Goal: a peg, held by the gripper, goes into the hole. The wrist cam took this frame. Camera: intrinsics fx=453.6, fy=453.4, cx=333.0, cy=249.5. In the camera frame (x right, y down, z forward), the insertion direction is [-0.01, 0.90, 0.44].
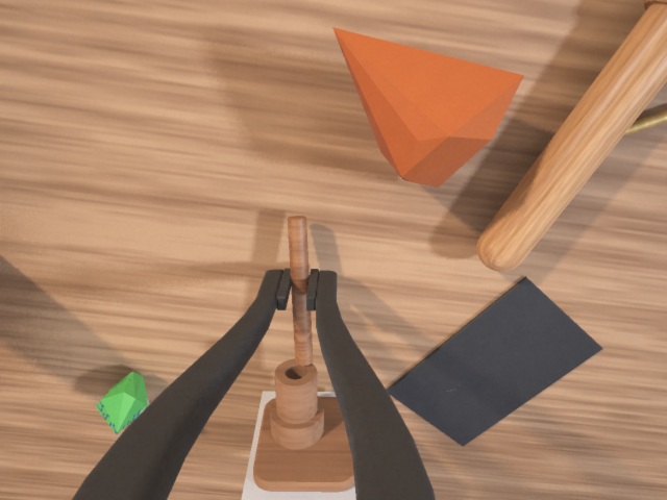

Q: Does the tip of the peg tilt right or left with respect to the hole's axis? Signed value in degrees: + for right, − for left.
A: 1.5
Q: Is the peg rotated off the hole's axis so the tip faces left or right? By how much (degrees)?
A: Right, 1.5 deg
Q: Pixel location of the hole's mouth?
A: [295, 371]
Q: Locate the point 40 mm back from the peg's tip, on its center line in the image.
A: [297, 232]
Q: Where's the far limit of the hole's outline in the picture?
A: [295, 364]
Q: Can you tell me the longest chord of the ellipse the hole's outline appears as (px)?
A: 22 px
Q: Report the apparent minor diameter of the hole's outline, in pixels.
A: 15 px
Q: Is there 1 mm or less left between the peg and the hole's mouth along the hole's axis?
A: Yes
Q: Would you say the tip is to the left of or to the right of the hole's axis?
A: Right
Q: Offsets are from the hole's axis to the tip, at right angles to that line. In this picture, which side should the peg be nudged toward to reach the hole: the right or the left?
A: It should be nudged toward the left.
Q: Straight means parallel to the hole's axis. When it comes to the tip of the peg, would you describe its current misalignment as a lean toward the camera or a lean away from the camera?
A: Toward
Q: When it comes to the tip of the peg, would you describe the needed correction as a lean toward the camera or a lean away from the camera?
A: Away
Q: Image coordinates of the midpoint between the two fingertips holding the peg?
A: [301, 274]
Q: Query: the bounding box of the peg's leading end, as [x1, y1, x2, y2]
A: [295, 358, 313, 366]
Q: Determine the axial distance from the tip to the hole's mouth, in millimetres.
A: 0.6 mm
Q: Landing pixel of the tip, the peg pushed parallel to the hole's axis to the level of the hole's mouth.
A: [304, 363]
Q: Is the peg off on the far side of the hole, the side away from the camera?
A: Yes
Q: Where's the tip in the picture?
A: [304, 362]
